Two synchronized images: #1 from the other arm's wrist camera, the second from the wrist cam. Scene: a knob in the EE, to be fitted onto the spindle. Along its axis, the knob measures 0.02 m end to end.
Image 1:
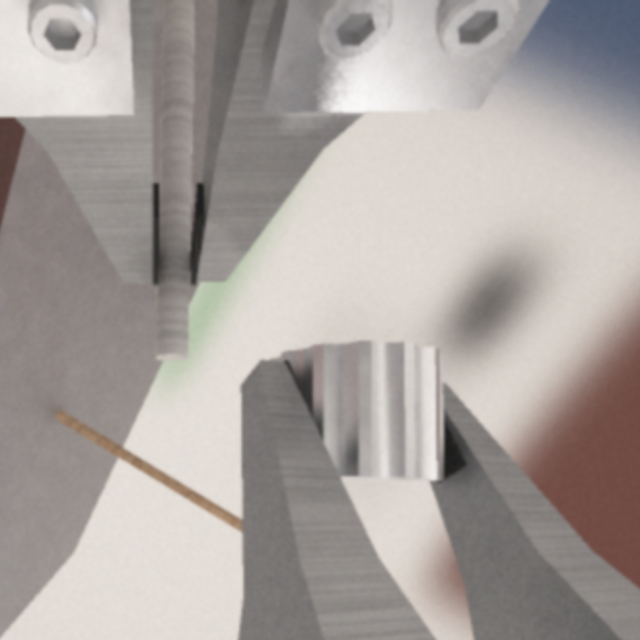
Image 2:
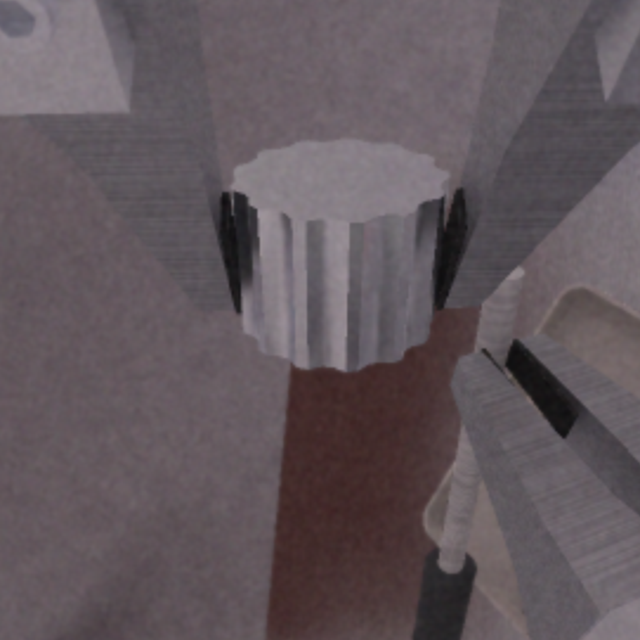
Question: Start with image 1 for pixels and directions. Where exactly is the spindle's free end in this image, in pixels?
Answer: (171, 357)

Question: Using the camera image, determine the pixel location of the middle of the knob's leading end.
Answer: (351, 360)

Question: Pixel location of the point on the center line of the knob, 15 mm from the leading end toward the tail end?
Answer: (351, 450)

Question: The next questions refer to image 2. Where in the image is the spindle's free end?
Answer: (506, 271)

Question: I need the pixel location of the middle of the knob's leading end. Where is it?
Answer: (337, 317)

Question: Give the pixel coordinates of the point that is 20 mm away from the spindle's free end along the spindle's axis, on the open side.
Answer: (532, 133)

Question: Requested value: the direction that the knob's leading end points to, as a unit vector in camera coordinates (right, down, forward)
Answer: [0.02, 0.72, 0.69]

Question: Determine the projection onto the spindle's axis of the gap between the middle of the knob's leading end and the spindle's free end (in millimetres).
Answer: 0.2 mm

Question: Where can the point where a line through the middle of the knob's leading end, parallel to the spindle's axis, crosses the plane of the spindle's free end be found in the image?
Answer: (337, 318)

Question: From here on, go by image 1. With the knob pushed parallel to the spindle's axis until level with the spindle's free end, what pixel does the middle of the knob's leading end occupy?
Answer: (351, 359)

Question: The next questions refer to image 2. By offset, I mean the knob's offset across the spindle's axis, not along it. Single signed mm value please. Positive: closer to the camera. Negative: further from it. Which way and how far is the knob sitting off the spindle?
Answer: 17.6

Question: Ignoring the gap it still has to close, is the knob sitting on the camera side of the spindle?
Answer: Yes

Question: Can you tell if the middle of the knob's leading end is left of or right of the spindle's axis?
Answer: Left

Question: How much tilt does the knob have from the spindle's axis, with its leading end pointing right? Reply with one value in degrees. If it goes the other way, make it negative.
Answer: 0
